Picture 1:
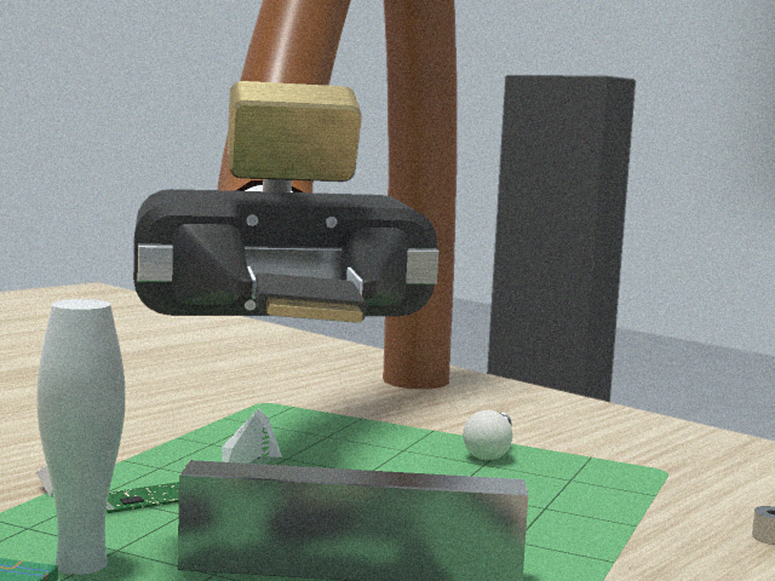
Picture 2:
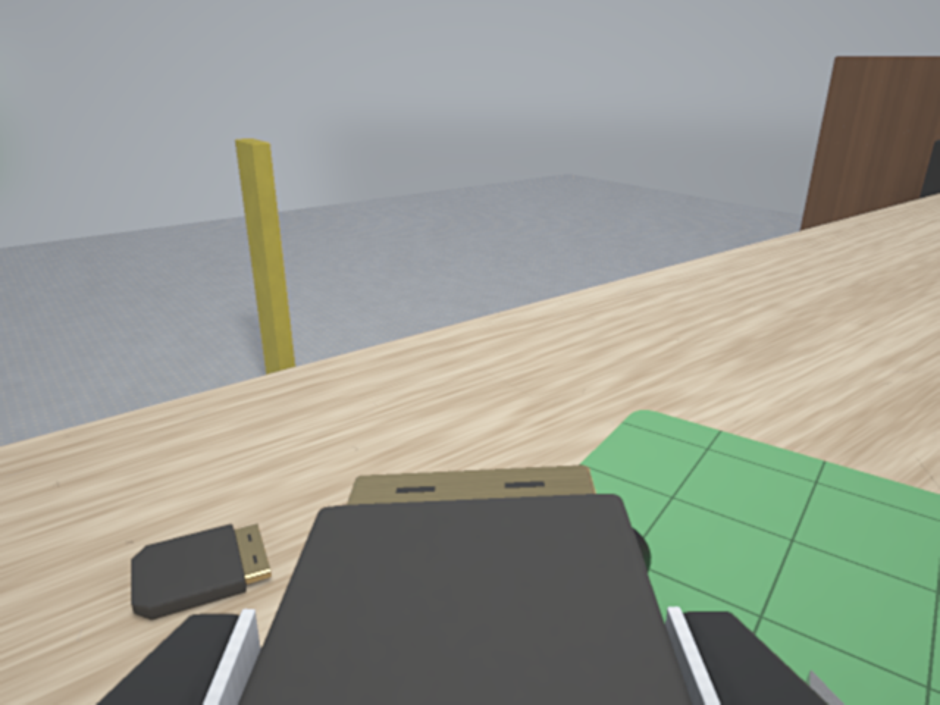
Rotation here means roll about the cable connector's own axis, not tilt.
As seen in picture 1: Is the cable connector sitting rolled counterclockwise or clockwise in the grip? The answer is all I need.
clockwise
